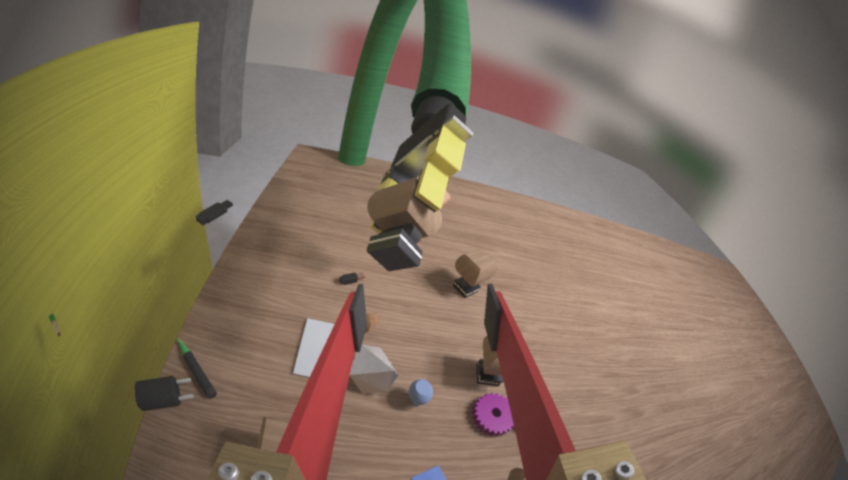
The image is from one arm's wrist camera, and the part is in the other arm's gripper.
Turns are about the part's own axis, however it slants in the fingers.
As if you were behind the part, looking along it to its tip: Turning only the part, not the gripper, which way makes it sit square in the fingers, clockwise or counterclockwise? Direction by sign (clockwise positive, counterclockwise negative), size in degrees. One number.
19
